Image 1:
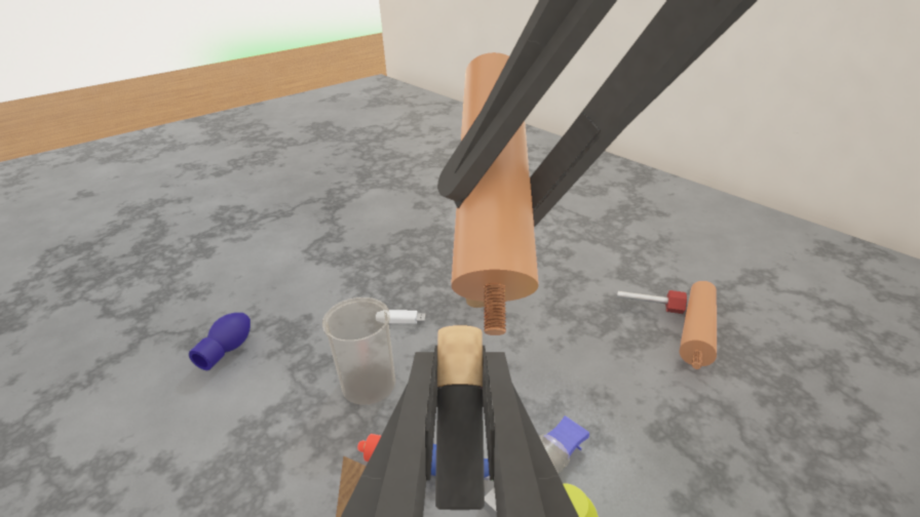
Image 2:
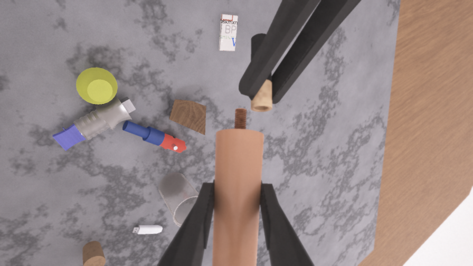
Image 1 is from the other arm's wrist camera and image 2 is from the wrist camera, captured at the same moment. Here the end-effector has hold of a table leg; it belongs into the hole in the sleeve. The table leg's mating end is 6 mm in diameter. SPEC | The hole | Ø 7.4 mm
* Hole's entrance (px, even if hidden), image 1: (460,331)
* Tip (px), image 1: (495,332)
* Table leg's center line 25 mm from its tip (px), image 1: (494,246)
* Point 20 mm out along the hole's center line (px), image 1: (460,258)
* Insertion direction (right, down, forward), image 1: [0.00, 0.91, -0.40]
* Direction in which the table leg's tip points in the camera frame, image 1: [-0.02, 0.91, -0.42]
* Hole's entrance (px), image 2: (261,108)
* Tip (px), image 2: (240,109)
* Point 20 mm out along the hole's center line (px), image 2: (261,147)
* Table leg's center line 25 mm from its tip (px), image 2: (238,159)
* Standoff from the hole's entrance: 1.3 mm
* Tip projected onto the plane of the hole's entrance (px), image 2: (241,107)
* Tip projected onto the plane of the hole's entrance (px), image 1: (495,337)
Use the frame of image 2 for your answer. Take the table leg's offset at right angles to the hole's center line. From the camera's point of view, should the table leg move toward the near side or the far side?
Toward the far side.
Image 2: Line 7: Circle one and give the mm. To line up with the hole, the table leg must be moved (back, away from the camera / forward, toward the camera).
Back, away from the camera, 2.0 mm
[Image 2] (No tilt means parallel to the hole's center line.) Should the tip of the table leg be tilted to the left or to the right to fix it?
The tip should be tilted to the left.
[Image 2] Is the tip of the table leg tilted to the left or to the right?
The tip is tilted to the right.
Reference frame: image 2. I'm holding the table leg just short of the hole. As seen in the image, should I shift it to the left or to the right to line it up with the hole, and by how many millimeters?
To the right, 10.3 mm
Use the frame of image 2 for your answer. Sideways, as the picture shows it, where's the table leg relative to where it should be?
Too far left
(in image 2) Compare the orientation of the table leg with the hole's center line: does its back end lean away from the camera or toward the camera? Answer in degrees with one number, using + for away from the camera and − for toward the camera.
0
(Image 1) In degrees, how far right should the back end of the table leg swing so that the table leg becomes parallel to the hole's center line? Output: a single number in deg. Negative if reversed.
-1
